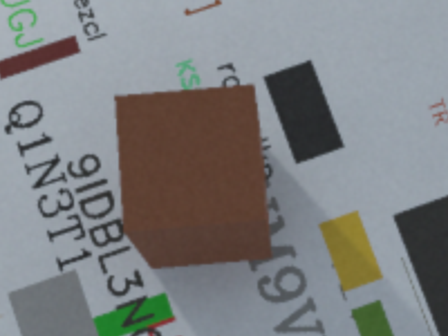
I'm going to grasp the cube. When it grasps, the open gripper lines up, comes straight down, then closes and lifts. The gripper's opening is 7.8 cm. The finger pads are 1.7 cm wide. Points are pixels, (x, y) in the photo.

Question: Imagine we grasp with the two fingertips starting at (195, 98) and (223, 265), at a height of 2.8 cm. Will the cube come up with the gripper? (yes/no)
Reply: yes
